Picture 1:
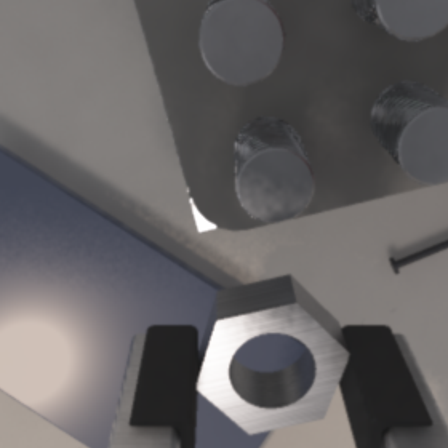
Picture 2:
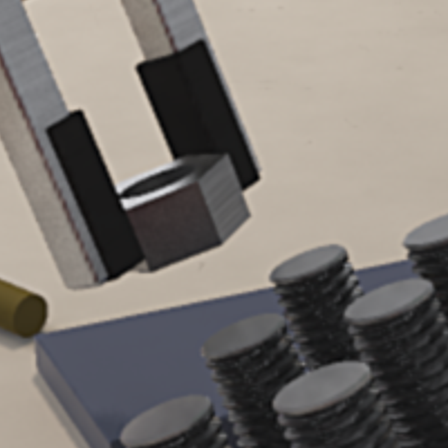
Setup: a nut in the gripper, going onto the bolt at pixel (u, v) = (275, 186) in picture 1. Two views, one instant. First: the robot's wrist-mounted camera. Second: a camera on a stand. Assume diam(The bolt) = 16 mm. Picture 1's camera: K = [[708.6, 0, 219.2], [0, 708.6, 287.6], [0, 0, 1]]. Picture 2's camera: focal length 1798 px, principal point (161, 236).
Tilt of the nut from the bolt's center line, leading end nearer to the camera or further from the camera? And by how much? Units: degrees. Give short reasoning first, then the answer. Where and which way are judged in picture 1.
Leading end at (267, 337)
10 mm back along its center line: (270, 361)
If it were straight, that would be at (270, 363)
The difference has a component of 1.2 px nearer to the camera
At about 4.44 px/mm, that's 1.2 / 4.44 = 0.3 mm
Its tail end leans asin(0.3 / 10) = 2° that way, so its leading end points further from the camera
Answer: Further, 2°
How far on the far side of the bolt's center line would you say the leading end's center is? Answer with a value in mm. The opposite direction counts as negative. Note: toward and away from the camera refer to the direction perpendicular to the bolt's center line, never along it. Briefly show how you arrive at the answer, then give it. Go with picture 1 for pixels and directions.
Picture 1: leading end at (267, 337), bolt at (275, 186)
Picture 2: leading end at (182, 244), bolt at (306, 261)
Let g be the gap along the axis, d the offset away from picture 1's camera, and s the offset to the right in picture 1
s ≈ -6.5 mm
In picture 1 it looks 29.3 mm out along the axis: 0.31 g + 0.95 d + 0.07 s = 29.3
In picture 2 it looks 12.2 mm out along the axis: 0.97 g + 0.13 d - 0.22 s = 12.2
Solving: g = 7.2 mm, d = 29.0 mm
Answer: 29.0
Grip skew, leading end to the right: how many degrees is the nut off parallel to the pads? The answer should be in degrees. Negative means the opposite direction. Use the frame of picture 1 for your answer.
0
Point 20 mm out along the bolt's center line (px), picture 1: (284, 222)
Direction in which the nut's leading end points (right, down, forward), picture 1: [0.00, -0.41, 0.91]
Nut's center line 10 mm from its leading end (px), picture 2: (163, 198)
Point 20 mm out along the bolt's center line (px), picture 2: (266, 163)
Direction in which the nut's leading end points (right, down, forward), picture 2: [0.36, 0.90, 0.23]
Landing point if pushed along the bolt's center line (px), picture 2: (195, 276)
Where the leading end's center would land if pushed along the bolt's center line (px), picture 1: (265, 320)
